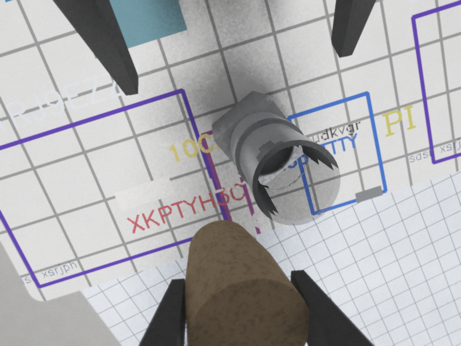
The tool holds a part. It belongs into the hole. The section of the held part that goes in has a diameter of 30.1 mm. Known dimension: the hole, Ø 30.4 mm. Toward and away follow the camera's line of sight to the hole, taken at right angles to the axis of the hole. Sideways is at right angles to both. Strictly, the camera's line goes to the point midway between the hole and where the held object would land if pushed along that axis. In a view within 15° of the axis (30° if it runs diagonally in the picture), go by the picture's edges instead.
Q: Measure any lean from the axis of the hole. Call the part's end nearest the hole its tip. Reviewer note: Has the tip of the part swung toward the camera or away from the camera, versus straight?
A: The tip has swung 3° toward the camera.
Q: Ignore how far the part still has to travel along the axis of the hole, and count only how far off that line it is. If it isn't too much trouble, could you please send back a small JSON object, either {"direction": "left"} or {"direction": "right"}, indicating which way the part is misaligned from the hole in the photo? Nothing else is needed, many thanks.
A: {"direction": "left"}
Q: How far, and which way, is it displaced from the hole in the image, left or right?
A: 36.0 mm left
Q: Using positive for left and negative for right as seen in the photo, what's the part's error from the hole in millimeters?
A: +36.0 mm
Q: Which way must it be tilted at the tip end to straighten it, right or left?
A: right
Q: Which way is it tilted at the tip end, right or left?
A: left
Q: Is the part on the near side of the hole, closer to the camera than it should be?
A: No
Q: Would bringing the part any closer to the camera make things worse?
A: No
